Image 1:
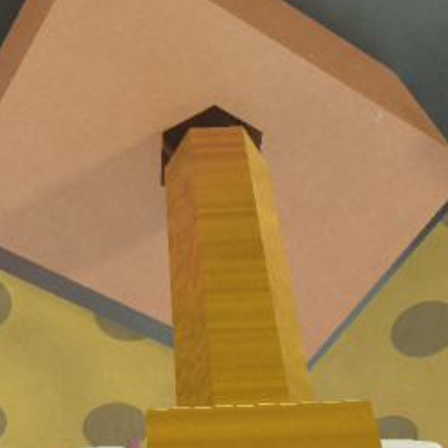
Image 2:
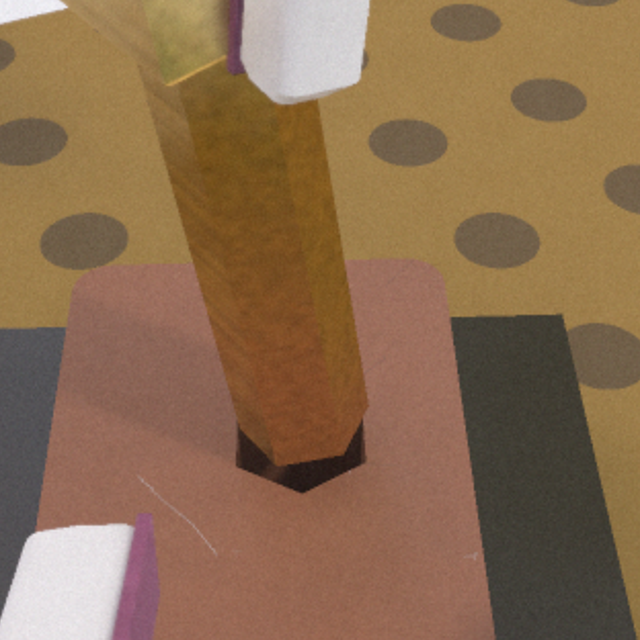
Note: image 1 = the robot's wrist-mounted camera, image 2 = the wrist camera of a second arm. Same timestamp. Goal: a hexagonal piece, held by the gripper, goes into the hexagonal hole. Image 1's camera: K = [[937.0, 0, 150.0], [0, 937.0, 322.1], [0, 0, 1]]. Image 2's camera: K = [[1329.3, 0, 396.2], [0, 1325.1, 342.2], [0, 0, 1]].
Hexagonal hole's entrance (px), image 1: [210, 158]
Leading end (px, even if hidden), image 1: [215, 163]
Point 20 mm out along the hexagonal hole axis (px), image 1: [229, 228]
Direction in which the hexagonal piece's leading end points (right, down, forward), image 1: [-0.02, -0.67, 0.74]
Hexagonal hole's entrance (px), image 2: [300, 436]
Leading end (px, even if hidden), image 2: [305, 421]
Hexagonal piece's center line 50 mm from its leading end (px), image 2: [219, 37]
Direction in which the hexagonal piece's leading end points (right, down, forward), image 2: [0.09, 0.68, 0.72]
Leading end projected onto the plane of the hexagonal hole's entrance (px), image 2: [305, 436]
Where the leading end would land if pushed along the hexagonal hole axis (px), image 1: [213, 155]

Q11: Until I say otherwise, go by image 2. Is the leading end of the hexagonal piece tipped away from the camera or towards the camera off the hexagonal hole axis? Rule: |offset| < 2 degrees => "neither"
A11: neither

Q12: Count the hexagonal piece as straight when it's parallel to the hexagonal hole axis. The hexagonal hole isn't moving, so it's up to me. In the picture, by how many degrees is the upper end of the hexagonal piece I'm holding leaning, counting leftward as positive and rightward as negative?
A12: 7°

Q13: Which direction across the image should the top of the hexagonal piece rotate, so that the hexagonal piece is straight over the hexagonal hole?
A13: Right
